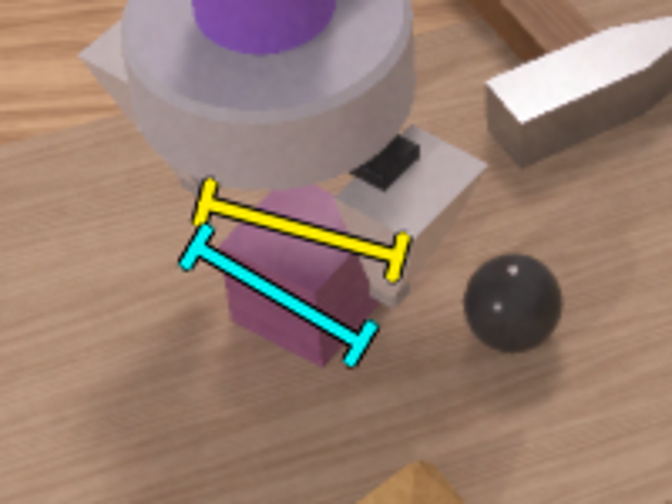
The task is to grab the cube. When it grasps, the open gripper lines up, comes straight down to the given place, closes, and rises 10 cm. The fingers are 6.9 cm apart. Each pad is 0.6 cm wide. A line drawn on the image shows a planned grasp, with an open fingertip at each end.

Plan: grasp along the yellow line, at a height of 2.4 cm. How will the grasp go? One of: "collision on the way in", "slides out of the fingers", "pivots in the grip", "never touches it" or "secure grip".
secure grip
